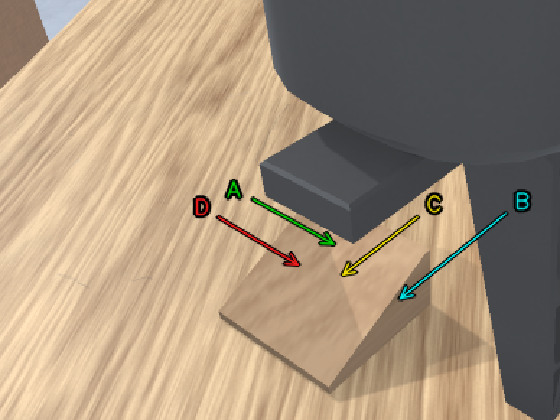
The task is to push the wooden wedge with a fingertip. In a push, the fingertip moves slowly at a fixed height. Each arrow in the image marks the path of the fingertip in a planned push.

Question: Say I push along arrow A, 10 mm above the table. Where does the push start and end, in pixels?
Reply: From (252, 199) to (333, 243)

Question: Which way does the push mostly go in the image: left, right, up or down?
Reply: right

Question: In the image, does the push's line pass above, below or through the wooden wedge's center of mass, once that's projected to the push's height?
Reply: Above it

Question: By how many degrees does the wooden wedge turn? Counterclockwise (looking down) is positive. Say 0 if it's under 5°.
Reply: -12
